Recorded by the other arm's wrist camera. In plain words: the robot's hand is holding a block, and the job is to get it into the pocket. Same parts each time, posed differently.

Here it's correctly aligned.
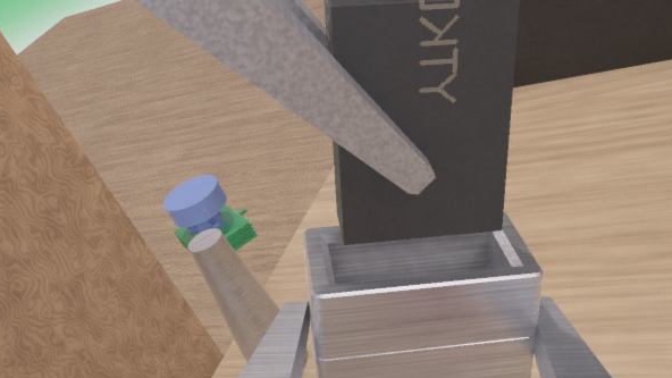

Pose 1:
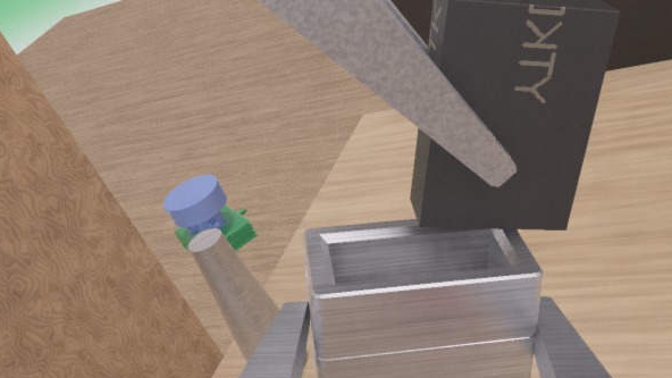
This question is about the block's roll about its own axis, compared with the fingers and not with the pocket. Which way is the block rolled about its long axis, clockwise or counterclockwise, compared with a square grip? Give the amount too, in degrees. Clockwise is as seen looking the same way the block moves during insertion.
0°

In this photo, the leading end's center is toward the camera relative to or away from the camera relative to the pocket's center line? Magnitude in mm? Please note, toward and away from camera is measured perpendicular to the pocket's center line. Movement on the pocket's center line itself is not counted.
7 mm away

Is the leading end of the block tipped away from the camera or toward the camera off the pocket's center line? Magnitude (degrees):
2° toward

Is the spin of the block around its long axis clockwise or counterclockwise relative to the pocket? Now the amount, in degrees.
2° clockwise

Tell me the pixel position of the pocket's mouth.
x=417, y=249

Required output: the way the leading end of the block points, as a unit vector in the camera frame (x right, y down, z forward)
[-0.10, 0.83, 0.55]

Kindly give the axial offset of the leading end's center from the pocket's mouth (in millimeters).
2

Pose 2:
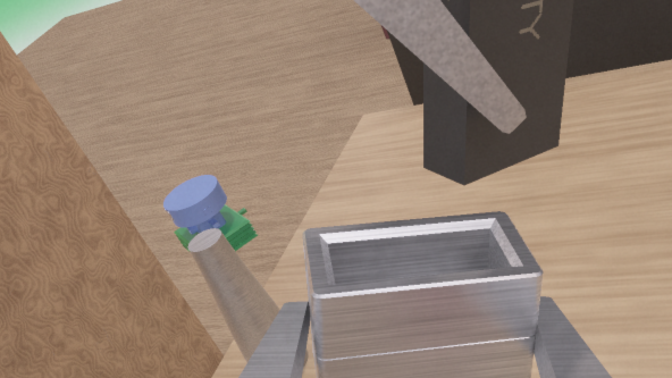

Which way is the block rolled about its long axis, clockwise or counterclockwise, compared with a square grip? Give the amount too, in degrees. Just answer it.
31° counterclockwise

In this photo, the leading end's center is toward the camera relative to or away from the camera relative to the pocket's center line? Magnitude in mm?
21 mm away

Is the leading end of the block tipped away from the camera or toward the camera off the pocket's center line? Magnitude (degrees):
0°

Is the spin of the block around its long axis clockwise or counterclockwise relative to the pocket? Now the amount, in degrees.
31° counterclockwise

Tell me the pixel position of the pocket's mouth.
x=417, y=249

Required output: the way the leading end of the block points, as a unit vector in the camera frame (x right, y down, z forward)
[0.02, 0.83, 0.56]

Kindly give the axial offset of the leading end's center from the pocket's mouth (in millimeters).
6

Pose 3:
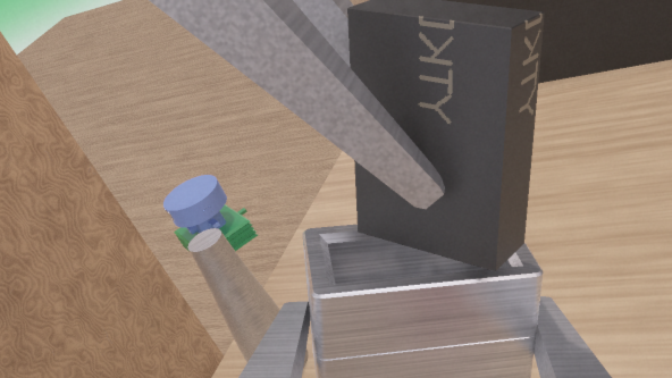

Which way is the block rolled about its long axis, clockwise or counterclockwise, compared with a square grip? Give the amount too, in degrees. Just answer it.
26° clockwise

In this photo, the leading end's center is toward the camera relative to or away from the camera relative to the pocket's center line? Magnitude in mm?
1 mm toward

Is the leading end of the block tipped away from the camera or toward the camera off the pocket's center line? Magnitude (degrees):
1° toward

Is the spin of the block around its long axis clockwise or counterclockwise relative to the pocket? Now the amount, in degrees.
42° clockwise

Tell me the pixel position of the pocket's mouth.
x=417, y=249

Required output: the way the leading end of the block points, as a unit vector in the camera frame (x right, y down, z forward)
[0.02, 0.84, 0.55]

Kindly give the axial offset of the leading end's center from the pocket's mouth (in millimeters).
2

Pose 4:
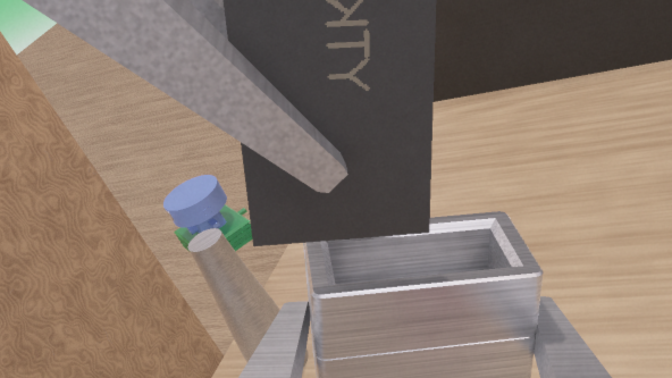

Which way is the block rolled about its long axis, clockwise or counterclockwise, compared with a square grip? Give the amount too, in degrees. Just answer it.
1° counterclockwise

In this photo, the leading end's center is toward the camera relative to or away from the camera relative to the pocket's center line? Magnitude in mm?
8 mm toward

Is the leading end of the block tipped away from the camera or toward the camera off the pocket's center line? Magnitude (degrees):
1° away

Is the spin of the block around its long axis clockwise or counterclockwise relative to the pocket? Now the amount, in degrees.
1° clockwise

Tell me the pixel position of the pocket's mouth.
x=417, y=249

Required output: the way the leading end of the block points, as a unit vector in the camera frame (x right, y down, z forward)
[0.00, 0.82, 0.57]

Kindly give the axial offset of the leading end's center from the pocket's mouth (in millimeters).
9

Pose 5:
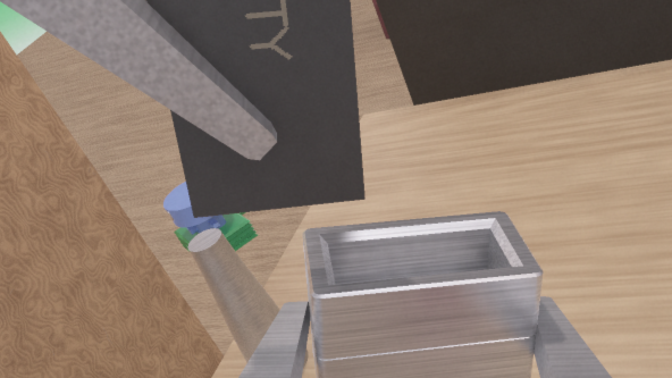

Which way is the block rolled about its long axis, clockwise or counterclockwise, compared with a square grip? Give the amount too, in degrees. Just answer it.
0°

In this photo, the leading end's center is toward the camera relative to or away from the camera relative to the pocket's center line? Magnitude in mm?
2 mm toward

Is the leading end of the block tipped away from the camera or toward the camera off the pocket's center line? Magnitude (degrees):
0°

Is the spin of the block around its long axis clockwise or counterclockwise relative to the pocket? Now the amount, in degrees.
1° clockwise

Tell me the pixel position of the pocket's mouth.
x=417, y=249

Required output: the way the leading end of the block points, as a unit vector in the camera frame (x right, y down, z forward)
[0.05, 0.83, 0.56]

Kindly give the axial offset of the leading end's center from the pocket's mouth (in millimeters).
11

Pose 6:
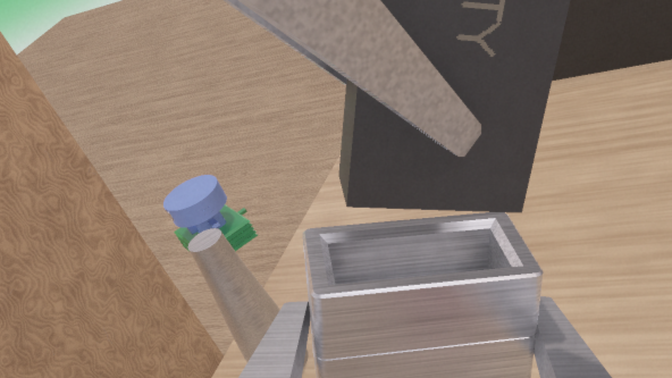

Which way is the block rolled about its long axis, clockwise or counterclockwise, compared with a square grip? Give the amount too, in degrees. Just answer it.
20° clockwise

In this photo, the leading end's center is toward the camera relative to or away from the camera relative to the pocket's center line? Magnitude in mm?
8 mm toward

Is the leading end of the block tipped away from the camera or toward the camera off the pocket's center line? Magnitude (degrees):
2° toward

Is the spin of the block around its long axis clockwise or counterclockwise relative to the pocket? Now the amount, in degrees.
0°

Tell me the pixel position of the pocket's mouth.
x=417, y=249

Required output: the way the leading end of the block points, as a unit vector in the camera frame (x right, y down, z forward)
[-0.11, 0.83, 0.54]

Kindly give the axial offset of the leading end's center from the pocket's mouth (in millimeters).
13

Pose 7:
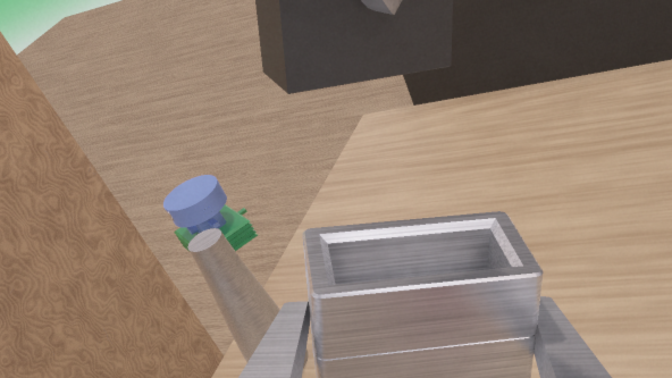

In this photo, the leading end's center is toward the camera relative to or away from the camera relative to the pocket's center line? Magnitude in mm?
1 mm away

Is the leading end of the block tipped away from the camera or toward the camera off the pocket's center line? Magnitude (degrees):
0°

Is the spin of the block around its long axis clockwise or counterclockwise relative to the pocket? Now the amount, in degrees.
17° counterclockwise

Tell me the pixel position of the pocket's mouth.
x=417, y=249

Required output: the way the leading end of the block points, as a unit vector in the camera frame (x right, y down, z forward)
[0.01, 0.82, 0.57]

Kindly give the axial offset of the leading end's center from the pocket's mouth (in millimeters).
27
